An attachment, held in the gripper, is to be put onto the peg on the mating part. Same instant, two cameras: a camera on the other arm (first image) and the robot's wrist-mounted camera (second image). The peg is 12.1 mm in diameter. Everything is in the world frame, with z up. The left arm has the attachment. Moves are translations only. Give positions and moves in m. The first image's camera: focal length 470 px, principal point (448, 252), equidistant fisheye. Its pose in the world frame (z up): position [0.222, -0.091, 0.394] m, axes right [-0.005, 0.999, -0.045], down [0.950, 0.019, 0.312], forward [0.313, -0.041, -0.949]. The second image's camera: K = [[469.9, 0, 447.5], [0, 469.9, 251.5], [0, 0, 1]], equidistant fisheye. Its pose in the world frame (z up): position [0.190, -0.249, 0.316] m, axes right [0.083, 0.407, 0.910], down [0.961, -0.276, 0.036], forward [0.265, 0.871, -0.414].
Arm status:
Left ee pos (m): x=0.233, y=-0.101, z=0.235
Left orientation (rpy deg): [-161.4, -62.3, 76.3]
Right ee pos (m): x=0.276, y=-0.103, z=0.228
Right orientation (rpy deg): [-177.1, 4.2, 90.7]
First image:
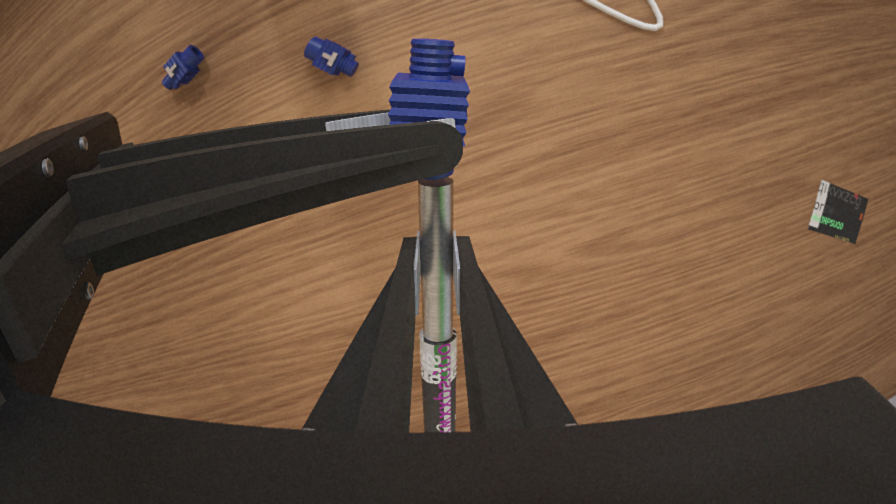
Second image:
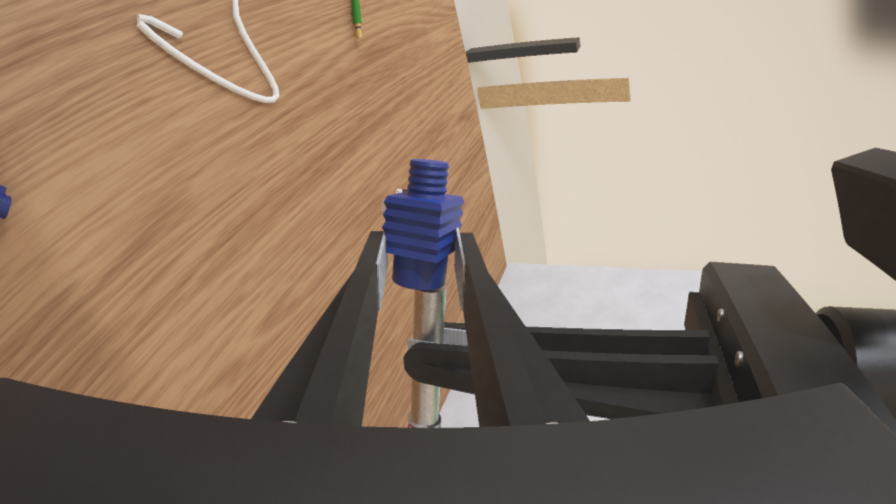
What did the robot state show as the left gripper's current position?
x=0.233, y=-0.101, z=0.235
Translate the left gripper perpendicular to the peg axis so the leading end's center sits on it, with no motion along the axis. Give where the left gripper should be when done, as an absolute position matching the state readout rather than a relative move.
x=0.233, y=-0.097, z=0.238
